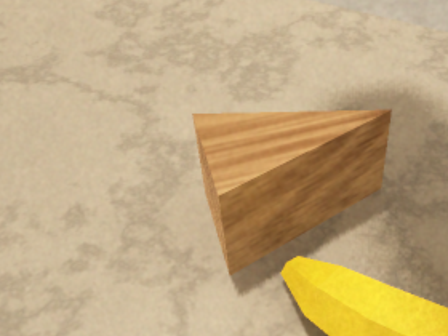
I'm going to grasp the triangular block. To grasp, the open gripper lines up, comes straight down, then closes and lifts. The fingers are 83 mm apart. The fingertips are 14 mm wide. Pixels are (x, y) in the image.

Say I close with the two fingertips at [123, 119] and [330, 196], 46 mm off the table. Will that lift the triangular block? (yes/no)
no
